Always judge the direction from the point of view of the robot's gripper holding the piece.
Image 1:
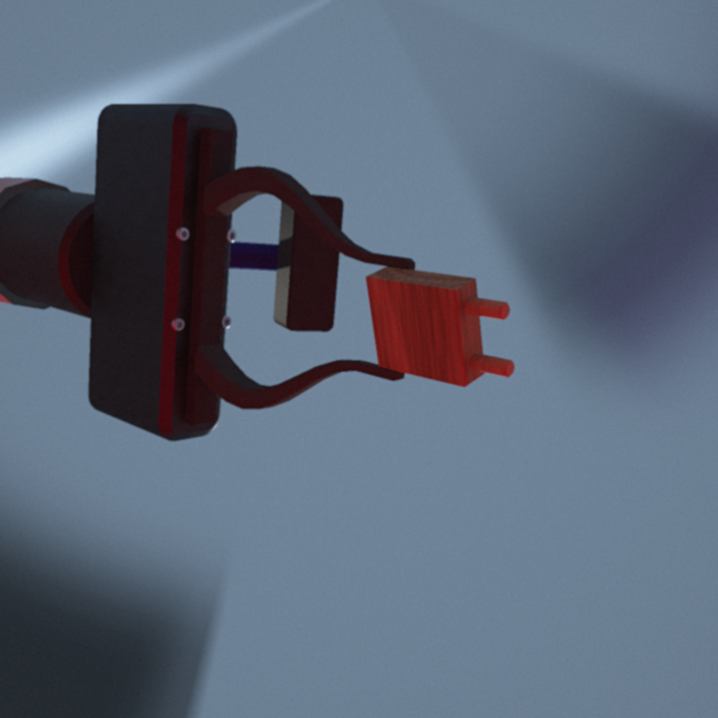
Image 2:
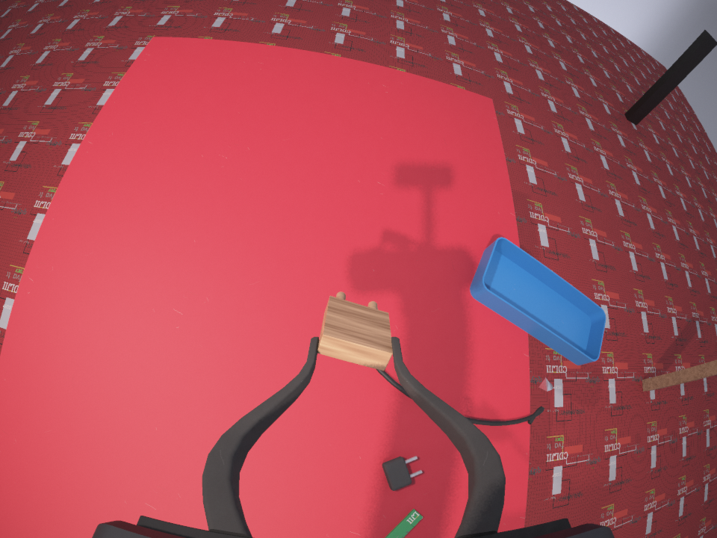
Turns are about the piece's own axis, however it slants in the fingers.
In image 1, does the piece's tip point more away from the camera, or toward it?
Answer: toward

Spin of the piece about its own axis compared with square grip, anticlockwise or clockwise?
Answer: clockwise
